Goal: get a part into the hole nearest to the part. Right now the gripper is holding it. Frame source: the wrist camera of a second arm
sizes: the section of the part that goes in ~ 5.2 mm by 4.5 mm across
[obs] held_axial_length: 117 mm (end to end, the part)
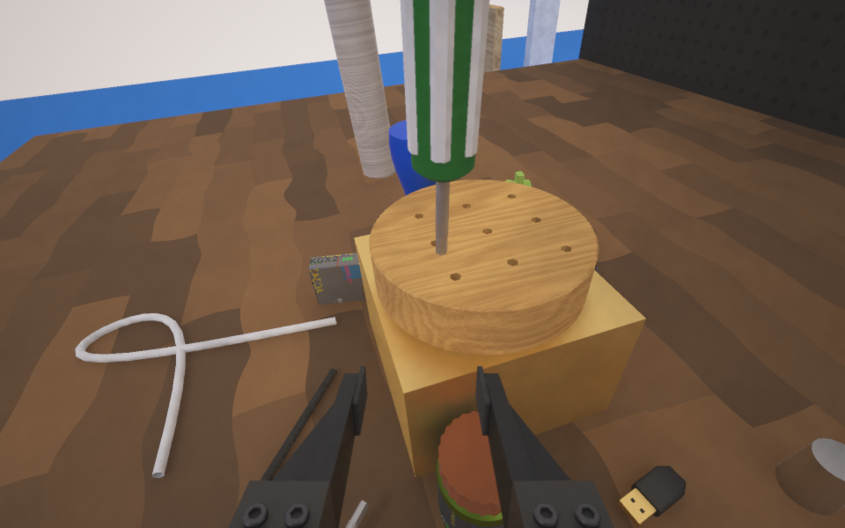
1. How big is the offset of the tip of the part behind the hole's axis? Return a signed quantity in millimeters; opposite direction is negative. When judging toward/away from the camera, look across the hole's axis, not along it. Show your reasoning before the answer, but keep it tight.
Leading end at (441, 251), hole at (455, 276)
Gap along the axis ≈ 15.7 mm
Pushed straight in, it lands at (442, 279)
Its miss has a component of 2.7 px toward the viewer
Scale that way ≈ 1.46 px/mm
Offset = 2.7 / 1.46 = 1.8 mm
Answer: -1.8
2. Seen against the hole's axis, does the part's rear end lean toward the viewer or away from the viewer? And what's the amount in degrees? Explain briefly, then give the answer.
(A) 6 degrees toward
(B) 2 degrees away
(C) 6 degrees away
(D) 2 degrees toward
If it were straight, the part would be seen about 53° from end-on
It's seen about 47° from end-on
Its rear end leans 53 - 47 = 6° toward the viewer, so its leading end points away from the viewer
Answer: A
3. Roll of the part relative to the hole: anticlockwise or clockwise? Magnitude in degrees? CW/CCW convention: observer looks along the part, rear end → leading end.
Can't tell exactly from this view: probably between 28 degrees clockwise and 3 degrees anticlockwise. I'd look again from closer, or from another side.
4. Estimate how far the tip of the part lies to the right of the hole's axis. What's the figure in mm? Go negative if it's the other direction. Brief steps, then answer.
Leading end at (441, 251), hole at (455, 276)
Gap along the axis ≈ 15.7 mm
Pushed straight in, it lands at (442, 279)
Its miss has a component of 13.2 px to the left
Scale that way ≈ 2.22 px/mm
Offset = 13.2 / 2.22 = 5.9 mm
Answer: -5.9
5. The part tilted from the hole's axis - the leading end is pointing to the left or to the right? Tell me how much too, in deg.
left, 2 degrees
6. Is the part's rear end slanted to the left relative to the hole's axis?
no
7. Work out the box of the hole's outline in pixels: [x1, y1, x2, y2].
[449, 272, 461, 280]
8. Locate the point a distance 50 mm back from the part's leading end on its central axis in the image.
(443, 143)
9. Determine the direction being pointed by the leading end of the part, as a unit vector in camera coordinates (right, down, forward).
[0.02, 0.72, 0.70]
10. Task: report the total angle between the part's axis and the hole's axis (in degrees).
6 degrees
